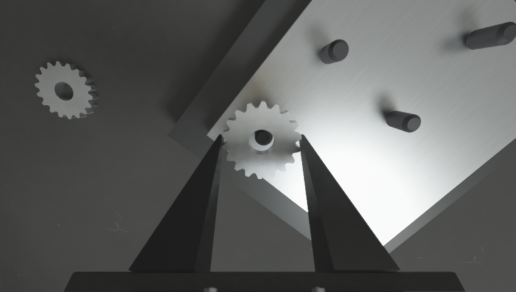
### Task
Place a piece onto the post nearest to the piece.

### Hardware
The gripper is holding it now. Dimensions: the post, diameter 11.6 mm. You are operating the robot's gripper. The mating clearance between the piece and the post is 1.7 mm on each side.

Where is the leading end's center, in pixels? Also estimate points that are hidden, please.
[261, 138]
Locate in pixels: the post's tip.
[263, 137]
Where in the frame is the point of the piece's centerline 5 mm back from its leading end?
[261, 141]
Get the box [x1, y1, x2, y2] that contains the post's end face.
[257, 131, 269, 143]
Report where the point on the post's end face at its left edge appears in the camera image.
[257, 137]
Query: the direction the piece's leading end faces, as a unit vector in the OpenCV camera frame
[0.00, -0.29, 0.96]
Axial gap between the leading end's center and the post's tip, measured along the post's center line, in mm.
Unclear when looking along the axis: probably 0 to 8 mm. A side view would help.
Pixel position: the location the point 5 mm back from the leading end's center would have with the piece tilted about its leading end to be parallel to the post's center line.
[261, 141]
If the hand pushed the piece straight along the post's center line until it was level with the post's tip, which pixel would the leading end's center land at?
[261, 137]
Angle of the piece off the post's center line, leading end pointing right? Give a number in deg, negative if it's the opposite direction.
-0.1
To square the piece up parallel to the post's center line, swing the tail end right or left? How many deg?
0.1 degrees left
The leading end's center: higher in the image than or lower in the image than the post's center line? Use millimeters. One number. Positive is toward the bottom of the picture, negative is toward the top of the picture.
0
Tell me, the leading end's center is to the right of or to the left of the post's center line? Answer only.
Left
